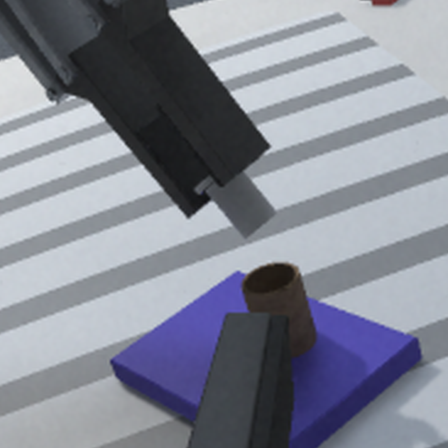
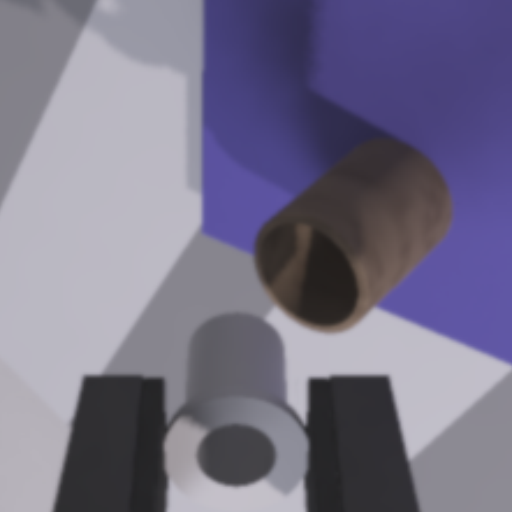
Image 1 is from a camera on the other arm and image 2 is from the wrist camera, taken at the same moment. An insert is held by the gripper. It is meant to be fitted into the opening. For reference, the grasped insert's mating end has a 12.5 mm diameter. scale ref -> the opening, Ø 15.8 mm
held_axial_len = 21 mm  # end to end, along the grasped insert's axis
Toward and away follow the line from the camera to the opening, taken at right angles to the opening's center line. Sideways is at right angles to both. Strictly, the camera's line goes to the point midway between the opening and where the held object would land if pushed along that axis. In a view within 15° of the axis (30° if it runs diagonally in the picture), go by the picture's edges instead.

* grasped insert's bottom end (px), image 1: [261, 226]
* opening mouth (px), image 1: [270, 278]
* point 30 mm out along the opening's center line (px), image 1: [245, 190]
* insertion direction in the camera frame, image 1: [0.18, 0.82, 0.55]
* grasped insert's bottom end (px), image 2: [236, 353]
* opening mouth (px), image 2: [308, 275]
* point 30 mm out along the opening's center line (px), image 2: [174, 395]
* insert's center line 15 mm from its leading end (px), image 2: [236, 425]
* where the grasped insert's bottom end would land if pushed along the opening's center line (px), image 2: [307, 288]
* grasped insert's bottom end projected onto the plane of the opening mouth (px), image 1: [275, 274]

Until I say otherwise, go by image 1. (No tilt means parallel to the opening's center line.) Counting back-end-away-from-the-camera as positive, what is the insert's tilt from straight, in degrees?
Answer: 27 degrees

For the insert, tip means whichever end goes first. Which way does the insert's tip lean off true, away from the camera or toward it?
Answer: Toward

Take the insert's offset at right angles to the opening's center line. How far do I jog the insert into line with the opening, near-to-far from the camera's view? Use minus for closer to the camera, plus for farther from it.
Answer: -1.3 mm

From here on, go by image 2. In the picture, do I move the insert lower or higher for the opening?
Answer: Move it higher in the picture.

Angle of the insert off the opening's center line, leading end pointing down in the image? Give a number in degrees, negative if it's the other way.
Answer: -25
